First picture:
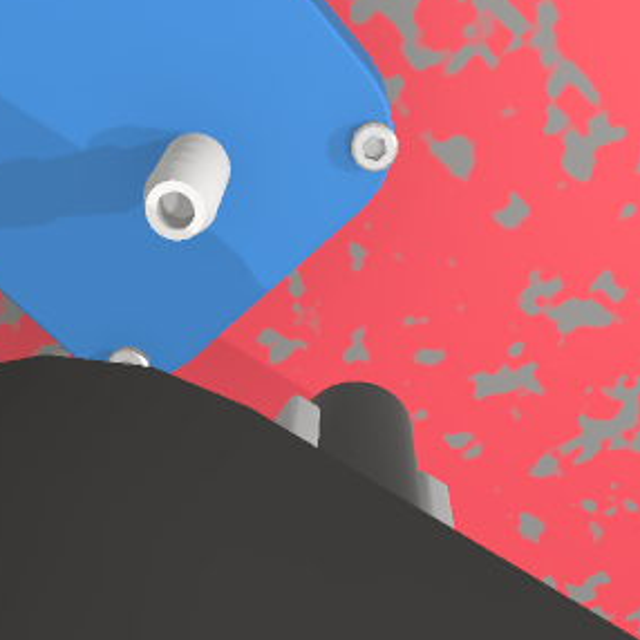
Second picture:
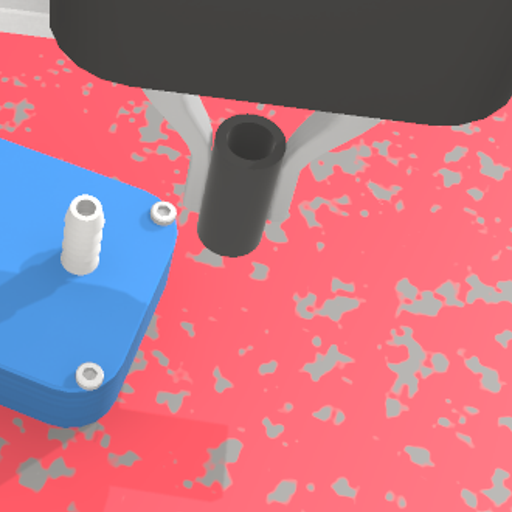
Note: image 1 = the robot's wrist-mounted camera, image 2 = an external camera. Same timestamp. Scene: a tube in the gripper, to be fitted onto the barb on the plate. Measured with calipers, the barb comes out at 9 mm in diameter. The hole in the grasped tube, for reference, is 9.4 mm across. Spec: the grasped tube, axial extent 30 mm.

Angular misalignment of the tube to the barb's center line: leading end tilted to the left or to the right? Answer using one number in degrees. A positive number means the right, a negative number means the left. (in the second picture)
1
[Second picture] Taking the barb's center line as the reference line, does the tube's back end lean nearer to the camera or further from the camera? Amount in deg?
further, 1°
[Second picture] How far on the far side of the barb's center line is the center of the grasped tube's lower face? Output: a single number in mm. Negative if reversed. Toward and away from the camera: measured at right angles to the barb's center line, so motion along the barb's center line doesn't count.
-6.1
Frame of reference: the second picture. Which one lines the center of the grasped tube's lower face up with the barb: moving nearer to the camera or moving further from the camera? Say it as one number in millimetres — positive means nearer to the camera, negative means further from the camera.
-6.1
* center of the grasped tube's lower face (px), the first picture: x=355, y=433
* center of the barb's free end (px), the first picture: x=175, y=210
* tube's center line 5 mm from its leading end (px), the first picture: x=355, y=452
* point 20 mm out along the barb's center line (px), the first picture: x=148, y=265
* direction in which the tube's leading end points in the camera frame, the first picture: [-0.02, -0.50, 0.87]
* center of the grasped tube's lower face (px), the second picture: x=229, y=230
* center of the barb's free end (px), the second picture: x=86, y=207
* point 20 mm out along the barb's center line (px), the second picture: x=92, y=153
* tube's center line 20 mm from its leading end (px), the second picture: x=243, y=173
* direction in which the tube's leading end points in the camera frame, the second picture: [-0.02, 0.60, 0.80]
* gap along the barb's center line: 10.5 mm
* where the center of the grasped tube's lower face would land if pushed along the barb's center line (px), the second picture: x=221, y=258
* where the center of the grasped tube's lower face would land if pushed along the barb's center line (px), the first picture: x=354, y=395
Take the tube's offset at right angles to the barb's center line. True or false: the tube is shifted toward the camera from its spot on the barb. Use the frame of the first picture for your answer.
False
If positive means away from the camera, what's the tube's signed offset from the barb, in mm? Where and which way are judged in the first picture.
+19.2 mm
